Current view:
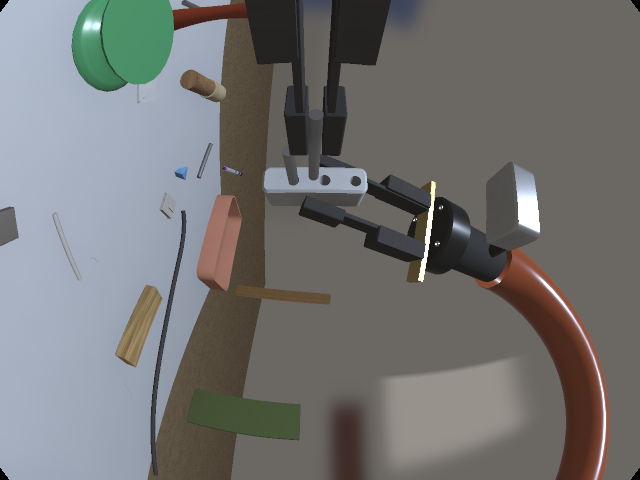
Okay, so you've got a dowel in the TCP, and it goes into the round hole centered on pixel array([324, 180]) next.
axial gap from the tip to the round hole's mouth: 0.2 mm
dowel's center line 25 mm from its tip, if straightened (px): (313, 158)
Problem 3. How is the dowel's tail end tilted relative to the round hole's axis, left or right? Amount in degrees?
1° right
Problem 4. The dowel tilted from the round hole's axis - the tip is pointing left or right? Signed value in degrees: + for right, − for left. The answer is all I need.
-1
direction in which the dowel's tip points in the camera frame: [-0.04, 0.20, 0.98]
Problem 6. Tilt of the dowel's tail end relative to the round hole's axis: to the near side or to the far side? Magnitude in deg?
0°
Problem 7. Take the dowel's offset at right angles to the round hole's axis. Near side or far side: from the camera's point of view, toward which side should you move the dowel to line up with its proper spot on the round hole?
Near side
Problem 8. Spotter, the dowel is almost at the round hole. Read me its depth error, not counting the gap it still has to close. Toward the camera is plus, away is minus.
-2.8 mm
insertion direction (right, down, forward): [-0.02, 0.20, 0.98]
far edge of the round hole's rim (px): (324, 175)
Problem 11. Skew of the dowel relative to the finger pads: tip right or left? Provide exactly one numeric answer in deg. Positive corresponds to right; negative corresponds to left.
-1
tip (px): (313, 176)
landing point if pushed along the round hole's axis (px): (313, 176)
